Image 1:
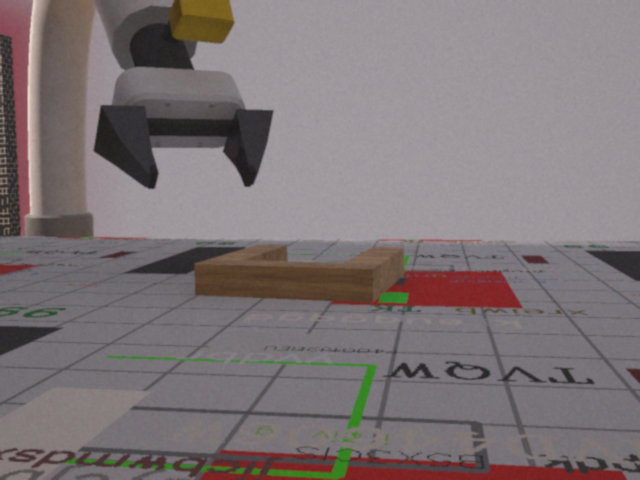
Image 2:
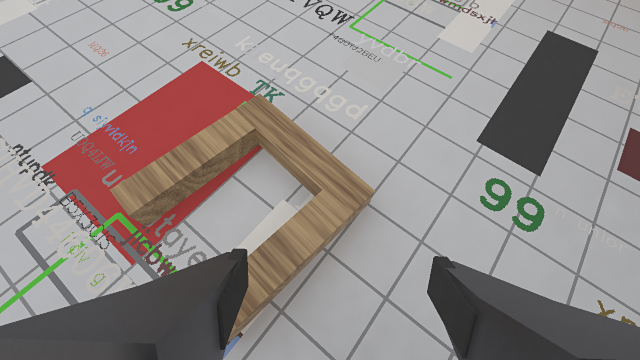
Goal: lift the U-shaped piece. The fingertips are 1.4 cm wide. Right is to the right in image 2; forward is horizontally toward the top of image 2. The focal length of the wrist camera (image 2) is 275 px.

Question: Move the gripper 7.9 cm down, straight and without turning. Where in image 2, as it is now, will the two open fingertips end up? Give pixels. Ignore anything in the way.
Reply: [273, 291] and [381, 295]

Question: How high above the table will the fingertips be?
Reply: -0.6 cm

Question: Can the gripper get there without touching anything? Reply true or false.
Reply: false

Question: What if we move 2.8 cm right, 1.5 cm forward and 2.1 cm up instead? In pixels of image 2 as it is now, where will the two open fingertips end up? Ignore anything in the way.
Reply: [323, 210] and [523, 218]

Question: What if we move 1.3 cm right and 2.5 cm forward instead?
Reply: [286, 207] and [448, 213]

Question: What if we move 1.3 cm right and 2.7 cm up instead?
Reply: [275, 250] and [509, 259]

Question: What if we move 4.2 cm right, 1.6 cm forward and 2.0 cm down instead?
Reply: [349, 241] and [493, 246]

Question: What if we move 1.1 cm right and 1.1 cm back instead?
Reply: [276, 299] and [466, 306]

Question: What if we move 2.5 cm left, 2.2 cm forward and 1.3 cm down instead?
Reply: [204, 223] and [356, 229]
